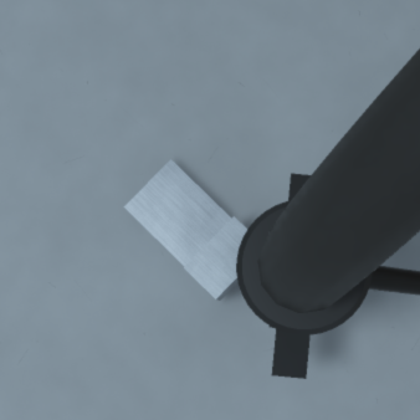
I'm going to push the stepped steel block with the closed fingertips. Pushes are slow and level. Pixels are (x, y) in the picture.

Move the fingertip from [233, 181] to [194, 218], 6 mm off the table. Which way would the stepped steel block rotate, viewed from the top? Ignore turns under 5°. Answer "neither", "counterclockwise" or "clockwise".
counterclockwise
